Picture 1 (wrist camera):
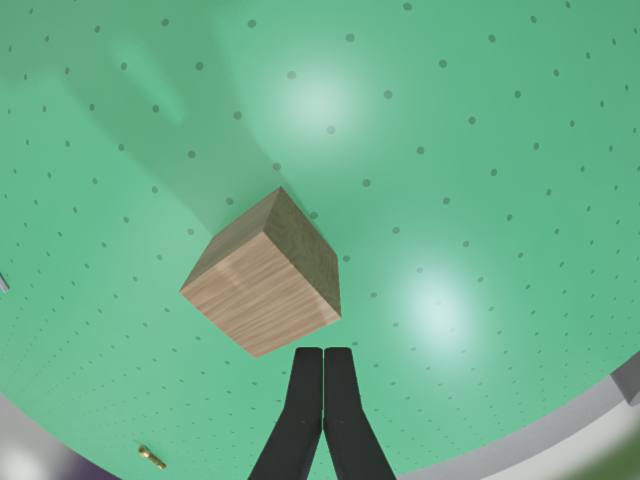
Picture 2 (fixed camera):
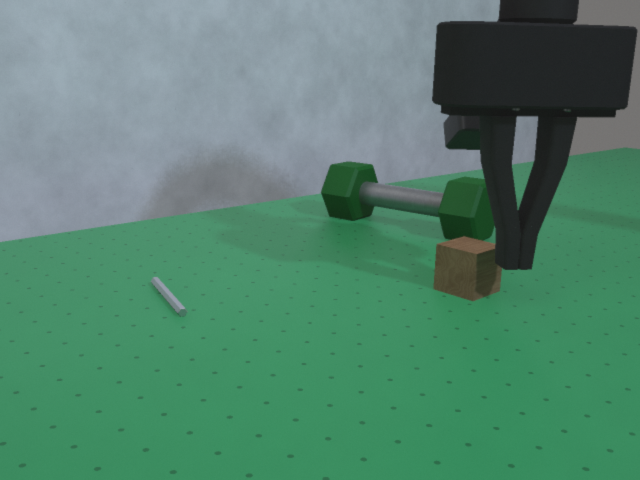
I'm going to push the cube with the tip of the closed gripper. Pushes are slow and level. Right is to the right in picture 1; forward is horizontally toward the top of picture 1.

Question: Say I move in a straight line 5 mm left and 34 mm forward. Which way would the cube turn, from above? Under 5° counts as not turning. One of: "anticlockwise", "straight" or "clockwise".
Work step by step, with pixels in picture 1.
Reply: The push goes from [323, 363] to [306, 294].
In picture 1, it goes mostly up.
The center of mass is at [266, 272]. Projected to the push's height, it's at [261, 293].
The push's line passes right of the center of mass.
Pushing up, right of the center of mass, turns it counterclockwise.
Answer: anticlockwise
